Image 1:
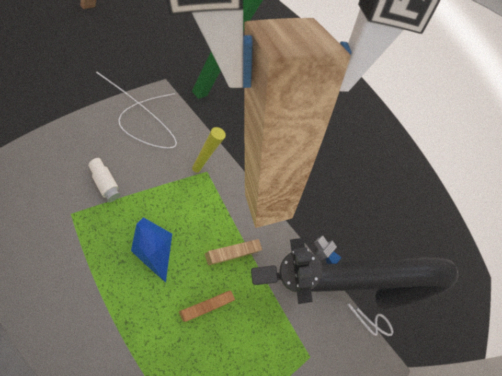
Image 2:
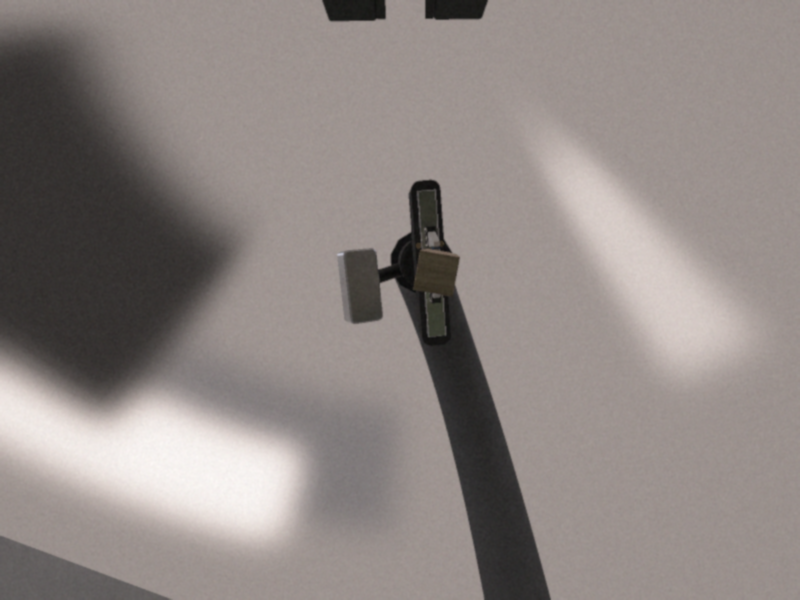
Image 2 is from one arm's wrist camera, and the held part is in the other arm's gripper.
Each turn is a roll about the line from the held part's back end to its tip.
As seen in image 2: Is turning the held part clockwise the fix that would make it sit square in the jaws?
no
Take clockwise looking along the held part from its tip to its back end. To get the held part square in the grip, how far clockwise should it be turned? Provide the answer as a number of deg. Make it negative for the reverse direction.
-14
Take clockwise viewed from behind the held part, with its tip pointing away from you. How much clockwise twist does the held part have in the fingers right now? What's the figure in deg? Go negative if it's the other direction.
-14
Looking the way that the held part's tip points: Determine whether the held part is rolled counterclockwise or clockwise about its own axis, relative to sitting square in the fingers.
counterclockwise
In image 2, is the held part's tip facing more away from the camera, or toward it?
toward
